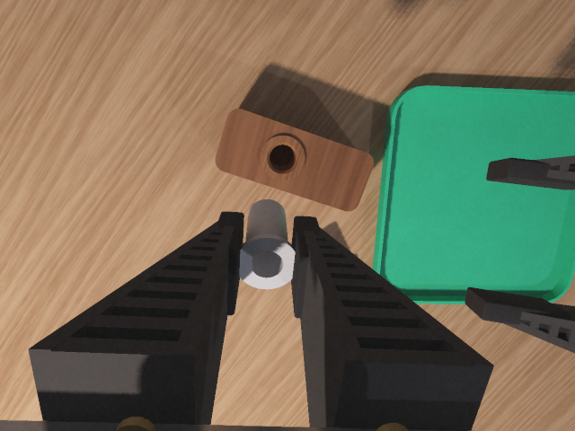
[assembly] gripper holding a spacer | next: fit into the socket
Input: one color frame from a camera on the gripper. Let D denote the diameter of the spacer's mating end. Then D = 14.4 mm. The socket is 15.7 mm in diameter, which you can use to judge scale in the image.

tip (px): (266, 216)
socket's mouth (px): (282, 158)
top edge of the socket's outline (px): (282, 144)
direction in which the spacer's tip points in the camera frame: [-0.05, -0.48, 0.88]
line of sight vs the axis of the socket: 6°
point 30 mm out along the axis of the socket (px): (284, 163)
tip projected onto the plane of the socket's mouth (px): (267, 181)
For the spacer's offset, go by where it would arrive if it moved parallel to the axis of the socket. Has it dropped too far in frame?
Yes
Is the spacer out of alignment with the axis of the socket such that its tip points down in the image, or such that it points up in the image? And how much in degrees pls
up, 14°
